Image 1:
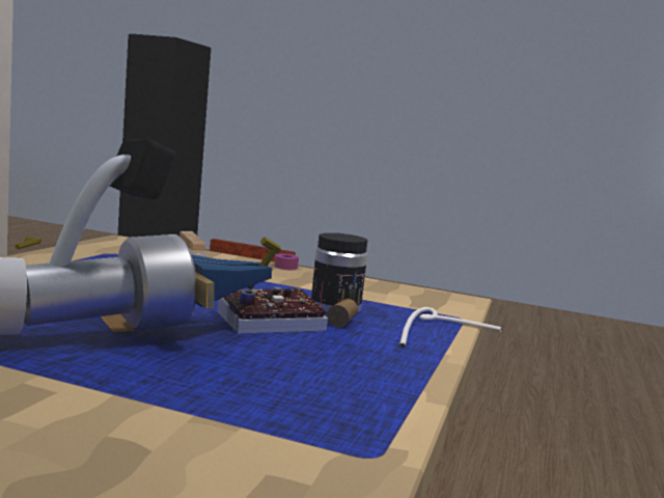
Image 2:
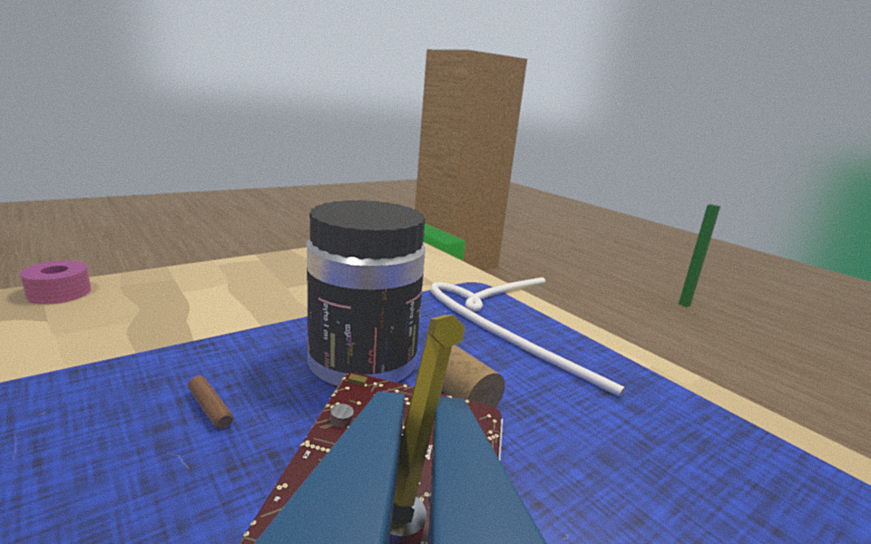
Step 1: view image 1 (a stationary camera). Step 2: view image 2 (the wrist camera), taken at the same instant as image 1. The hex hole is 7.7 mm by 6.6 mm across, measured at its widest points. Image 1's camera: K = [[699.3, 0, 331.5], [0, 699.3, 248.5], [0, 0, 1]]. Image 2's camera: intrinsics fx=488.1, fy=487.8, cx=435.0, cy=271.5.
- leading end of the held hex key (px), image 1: [248, 287]
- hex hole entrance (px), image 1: [248, 292]
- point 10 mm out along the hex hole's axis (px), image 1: [249, 281]
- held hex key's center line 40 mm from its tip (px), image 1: [273, 250]
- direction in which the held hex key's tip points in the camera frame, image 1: [-0.56, 0.83, 0.03]
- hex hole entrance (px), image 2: [400, 512]
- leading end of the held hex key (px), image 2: [400, 501]
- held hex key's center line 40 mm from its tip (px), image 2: [439, 339]
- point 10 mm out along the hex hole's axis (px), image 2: [406, 481]
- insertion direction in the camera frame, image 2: [-0.17, 0.91, 0.37]
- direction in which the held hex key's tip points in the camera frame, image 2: [-0.24, 0.96, -0.11]
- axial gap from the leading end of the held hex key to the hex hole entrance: 3.8 mm
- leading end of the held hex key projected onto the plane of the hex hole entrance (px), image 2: [397, 513]
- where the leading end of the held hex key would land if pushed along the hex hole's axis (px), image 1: [248, 291]

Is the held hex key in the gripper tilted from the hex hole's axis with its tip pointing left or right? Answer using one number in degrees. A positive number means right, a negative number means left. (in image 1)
-27

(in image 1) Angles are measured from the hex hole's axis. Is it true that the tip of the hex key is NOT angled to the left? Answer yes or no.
no

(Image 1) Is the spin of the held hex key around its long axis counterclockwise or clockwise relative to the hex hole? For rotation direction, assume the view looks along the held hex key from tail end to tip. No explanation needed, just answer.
counterclockwise

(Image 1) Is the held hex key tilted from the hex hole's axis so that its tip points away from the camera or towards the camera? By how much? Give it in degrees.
towards, 10°

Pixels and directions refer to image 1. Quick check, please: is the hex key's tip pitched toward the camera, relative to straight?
Yes
